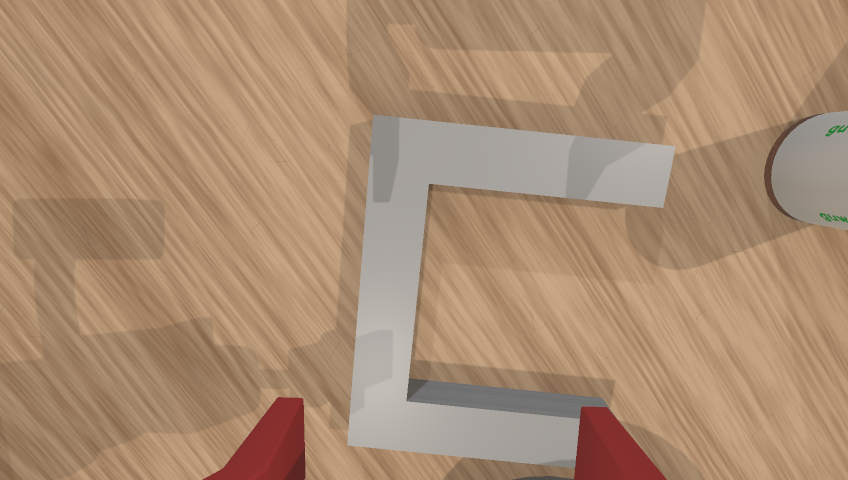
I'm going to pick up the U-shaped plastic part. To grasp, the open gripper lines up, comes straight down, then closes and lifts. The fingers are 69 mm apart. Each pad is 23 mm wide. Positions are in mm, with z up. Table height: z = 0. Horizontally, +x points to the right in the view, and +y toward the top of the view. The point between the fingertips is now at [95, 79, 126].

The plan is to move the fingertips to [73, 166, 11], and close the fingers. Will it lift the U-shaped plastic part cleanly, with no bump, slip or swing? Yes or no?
No

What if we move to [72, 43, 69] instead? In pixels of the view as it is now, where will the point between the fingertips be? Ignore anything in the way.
[378, 432]

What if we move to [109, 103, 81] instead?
[477, 296]

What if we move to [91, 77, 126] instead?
[424, 448]

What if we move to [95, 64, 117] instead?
[439, 468]

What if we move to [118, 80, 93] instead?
[508, 375]

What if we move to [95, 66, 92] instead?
[438, 414]
